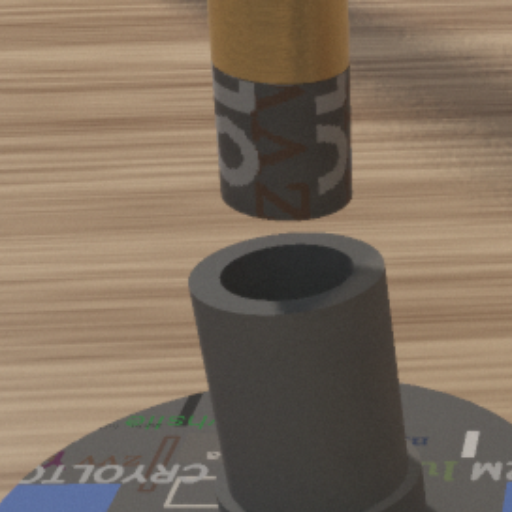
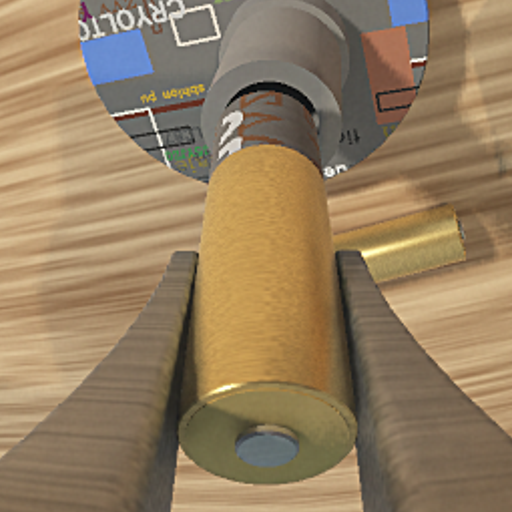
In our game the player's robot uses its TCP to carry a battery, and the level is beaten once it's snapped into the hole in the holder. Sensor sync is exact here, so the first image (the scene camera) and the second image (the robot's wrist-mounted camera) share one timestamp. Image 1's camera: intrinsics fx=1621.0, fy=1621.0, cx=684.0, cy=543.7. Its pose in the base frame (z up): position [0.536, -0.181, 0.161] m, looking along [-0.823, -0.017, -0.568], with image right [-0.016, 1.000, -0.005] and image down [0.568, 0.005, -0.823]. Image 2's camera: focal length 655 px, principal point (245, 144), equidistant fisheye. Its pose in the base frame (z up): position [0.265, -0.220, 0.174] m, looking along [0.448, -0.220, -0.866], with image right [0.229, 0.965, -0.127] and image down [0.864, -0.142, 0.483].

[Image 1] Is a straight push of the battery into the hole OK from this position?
Not yet. Tilt the battery's tail end 5° left and 2° away from the camera, pivoting on its tip. Move the battery 2 mm left and 3 mm toward the camera. Then slide it straight in.
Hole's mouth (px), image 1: (287, 271)
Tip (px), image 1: (287, 195)
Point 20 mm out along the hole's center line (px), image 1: (266, 138)
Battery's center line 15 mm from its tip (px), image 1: (282, 93)
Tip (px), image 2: (266, 136)
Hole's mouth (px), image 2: (270, 126)
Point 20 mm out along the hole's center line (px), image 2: (259, 180)
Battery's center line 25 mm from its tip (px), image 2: (266, 216)
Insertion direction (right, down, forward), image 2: [0.13, -0.48, 0.87]
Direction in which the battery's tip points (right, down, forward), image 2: [0.02, -0.48, 0.88]
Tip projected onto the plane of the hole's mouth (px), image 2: (271, 111)
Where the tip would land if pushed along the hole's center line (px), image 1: (297, 262)

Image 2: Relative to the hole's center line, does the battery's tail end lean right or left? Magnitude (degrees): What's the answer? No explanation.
Right, 6°

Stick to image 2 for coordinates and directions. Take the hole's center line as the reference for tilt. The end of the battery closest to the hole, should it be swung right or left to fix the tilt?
It should be swung right.
